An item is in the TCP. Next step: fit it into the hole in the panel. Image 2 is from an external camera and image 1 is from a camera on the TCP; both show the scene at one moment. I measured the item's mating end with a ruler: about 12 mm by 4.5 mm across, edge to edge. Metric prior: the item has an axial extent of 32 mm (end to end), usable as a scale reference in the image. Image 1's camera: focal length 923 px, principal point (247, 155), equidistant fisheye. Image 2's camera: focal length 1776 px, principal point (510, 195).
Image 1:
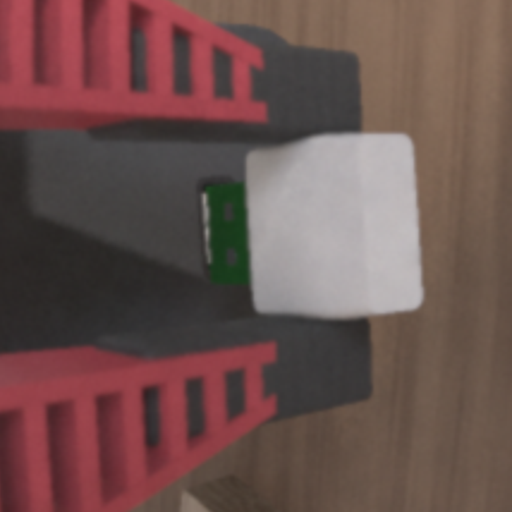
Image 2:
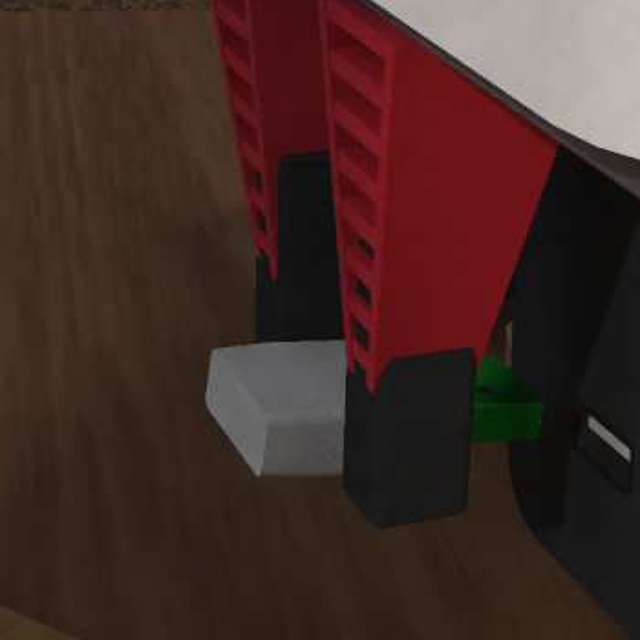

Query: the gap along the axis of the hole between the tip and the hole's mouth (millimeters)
11.0 mm
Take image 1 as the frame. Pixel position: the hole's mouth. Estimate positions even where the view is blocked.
(219, 227)
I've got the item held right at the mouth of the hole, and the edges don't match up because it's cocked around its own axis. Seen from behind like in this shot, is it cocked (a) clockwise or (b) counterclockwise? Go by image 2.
a
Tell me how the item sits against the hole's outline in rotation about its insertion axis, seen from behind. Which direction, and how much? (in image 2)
Clockwise, 2.8 degrees
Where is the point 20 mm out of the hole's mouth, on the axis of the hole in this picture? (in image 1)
(317, 225)
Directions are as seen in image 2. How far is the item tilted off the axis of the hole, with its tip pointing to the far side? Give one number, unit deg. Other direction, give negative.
+5.3
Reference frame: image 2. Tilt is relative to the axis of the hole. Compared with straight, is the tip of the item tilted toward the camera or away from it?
The tip is tilted 5.3° away from the camera.
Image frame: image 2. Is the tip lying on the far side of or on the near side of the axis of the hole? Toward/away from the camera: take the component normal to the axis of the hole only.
Near side
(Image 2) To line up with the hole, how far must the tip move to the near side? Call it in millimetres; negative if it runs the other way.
-3.3
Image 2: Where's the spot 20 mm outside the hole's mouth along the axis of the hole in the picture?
(440, 474)
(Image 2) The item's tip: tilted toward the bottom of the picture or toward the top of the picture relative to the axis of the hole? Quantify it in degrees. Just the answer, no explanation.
Down, 5.1 deg
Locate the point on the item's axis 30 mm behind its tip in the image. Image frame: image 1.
(375, 223)
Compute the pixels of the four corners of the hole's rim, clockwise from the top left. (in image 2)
(577, 404), (630, 449), (627, 490), (575, 443)
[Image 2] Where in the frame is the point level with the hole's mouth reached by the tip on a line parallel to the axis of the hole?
(605, 382)
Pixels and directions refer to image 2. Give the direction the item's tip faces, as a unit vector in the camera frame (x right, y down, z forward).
[0.87, 0.01, 0.49]
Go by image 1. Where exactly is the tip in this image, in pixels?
(222, 234)
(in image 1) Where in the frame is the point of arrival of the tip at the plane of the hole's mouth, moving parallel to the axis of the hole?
(173, 235)
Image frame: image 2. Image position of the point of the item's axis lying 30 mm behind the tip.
(258, 409)
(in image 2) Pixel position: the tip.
(516, 396)
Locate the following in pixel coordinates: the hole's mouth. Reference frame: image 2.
(602, 446)
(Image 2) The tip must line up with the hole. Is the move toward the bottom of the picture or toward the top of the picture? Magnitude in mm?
Down, 7.0 mm
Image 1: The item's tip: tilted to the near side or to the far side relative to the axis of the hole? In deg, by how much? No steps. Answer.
Far side, 7.2 deg
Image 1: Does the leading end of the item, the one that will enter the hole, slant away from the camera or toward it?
away
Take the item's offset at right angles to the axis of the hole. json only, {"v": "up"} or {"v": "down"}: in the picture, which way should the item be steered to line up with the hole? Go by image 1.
{"v": "up"}
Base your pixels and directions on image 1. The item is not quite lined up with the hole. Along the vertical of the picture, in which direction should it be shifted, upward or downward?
Upward
